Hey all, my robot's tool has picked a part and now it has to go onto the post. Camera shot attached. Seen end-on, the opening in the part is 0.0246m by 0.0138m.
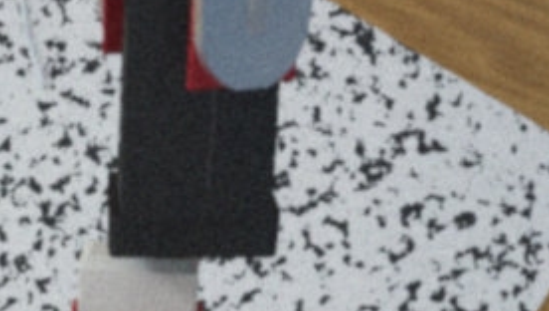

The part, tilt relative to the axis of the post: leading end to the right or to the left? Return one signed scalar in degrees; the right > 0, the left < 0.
0.5

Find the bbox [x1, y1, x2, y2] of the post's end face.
[83, 237, 194, 262]

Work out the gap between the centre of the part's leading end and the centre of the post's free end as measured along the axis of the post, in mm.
4.9 mm

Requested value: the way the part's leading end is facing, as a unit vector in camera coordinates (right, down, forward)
[-0.02, 0.83, 0.55]

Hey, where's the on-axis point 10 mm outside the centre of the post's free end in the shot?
(141, 199)

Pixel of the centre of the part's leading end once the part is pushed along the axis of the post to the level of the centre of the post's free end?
(187, 259)

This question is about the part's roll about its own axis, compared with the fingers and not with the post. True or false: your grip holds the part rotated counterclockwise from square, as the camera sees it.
False

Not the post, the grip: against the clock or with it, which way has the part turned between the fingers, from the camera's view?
with

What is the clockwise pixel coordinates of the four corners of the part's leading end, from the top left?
(106, 212), (262, 212), (277, 258), (108, 259)

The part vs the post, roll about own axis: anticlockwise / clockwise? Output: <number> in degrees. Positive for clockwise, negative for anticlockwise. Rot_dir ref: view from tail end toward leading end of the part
-7.0

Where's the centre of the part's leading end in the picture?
(188, 234)

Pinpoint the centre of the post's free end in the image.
(140, 249)

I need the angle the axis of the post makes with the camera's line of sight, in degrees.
68.6°

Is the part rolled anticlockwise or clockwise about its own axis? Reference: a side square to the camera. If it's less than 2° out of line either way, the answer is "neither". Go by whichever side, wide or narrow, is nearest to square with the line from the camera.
Anticlockwise

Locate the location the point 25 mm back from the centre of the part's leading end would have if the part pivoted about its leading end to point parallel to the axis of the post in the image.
(196, 97)

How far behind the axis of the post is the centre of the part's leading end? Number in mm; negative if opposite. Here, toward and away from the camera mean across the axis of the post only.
-4.0

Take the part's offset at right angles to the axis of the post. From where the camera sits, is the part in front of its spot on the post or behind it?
in front

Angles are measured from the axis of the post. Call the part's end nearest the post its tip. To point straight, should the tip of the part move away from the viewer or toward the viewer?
toward

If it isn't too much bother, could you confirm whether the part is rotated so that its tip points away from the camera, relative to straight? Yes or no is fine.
Yes

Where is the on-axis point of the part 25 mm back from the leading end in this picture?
(195, 101)

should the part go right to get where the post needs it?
no
